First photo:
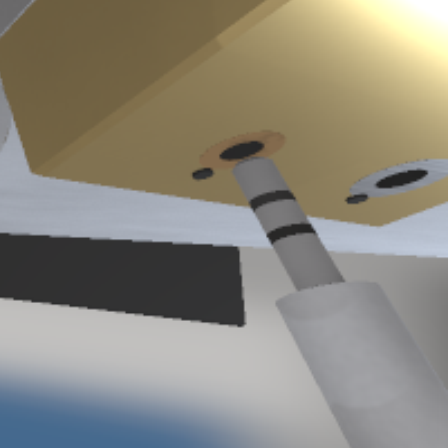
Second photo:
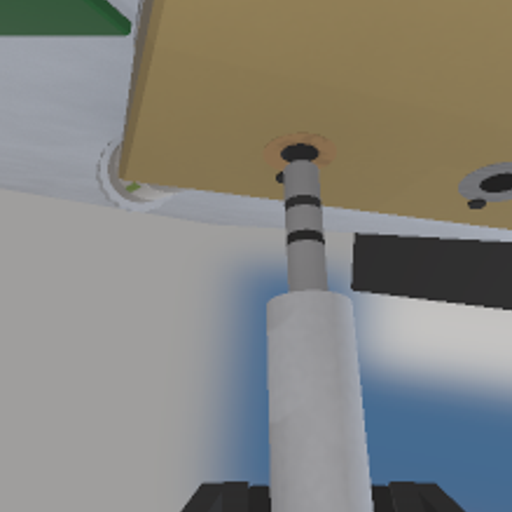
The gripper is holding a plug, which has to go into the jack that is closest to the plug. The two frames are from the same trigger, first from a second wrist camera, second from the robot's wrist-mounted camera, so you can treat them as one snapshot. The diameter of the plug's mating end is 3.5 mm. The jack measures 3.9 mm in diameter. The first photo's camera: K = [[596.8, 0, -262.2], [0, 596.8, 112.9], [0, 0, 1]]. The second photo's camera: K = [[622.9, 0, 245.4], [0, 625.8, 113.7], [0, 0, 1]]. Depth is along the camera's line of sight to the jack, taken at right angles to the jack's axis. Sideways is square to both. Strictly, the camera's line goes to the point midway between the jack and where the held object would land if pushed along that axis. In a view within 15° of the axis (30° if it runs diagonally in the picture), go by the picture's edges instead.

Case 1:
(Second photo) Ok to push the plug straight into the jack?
Yes. It's lined up and straight, so slide it straight in.
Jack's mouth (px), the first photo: [241, 150]
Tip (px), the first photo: [249, 162]
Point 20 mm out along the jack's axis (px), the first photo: [353, 347]
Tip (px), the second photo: [300, 165]
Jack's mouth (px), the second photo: [299, 153]
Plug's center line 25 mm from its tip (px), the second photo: [317, 447]
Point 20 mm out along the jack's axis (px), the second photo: [311, 359]
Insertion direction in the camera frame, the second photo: [0.00, -0.82, 0.58]
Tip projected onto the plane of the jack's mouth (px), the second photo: [299, 152]
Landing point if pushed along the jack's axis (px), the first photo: [242, 150]
